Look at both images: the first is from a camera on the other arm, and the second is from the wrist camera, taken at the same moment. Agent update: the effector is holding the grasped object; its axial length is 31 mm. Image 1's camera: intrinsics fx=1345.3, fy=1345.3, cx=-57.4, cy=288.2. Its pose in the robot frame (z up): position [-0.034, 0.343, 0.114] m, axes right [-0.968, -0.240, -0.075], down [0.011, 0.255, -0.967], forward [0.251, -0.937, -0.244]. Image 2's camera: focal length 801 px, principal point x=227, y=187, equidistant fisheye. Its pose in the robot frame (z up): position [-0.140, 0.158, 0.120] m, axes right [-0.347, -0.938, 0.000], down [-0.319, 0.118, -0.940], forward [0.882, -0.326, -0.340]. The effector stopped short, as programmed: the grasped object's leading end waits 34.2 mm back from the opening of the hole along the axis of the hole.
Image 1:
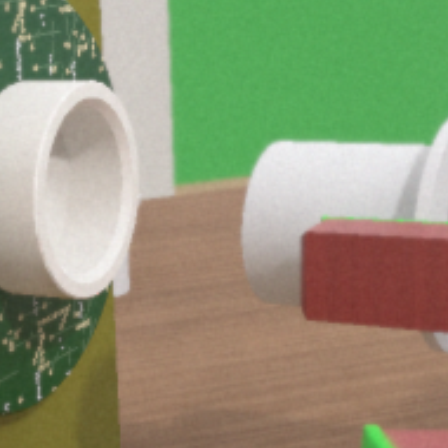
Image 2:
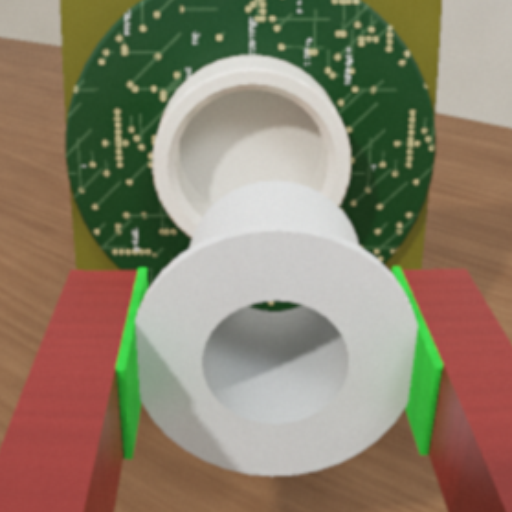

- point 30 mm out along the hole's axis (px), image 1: x=246, y=197
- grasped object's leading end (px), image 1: x=276, y=223
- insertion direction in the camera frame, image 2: [0.00, -0.34, 0.94]
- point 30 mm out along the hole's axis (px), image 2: x=257, y=224
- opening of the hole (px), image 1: x=91, y=191
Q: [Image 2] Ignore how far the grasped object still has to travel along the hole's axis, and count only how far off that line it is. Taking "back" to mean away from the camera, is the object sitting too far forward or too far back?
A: too far back
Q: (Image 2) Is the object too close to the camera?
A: No.
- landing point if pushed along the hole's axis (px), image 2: x=265, y=189
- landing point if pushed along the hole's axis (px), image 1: x=99, y=213
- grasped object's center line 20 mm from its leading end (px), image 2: x=275, y=321
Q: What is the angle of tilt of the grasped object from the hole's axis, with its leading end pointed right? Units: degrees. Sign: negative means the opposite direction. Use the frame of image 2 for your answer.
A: 3
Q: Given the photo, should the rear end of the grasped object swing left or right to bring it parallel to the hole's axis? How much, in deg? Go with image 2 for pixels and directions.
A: 3° right
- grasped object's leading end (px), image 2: x=274, y=261
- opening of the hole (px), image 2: x=252, y=166
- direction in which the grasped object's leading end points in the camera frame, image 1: [-0.80, -0.09, 0.60]
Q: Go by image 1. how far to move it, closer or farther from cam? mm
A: closer, 3.6 mm
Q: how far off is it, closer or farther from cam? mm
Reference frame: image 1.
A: farther, 3.6 mm
